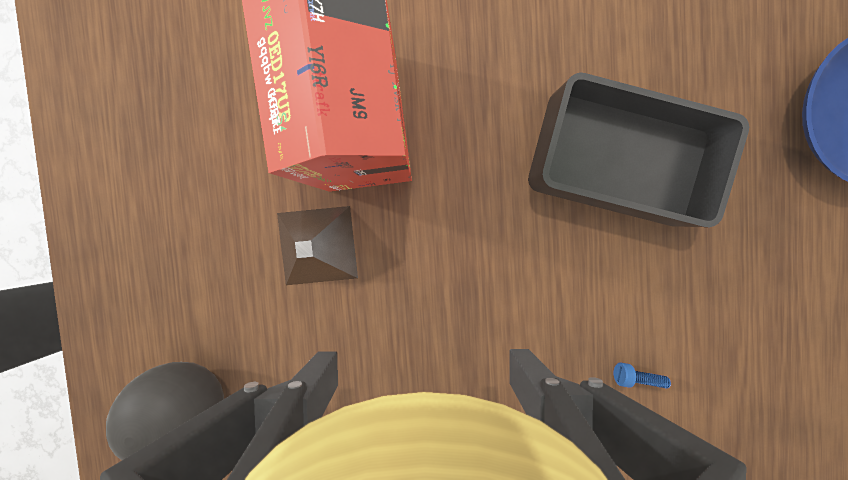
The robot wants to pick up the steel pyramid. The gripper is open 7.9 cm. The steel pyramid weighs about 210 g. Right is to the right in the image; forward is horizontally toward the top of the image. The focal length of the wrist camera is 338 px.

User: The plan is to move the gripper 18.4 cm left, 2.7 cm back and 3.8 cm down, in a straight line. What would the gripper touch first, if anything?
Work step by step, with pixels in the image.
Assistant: Path of the gripper's tip: [423, 367] to [102, 385]
Height above the table: 7.8 cm to 4.0 cm
After 18.2 cm, a finger hits the ball at [183, 397].
Answer: The ball

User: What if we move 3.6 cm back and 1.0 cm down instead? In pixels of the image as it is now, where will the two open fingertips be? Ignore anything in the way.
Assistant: [343, 429] and [503, 427]

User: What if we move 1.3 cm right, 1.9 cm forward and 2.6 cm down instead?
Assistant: [373, 312] and [520, 310]
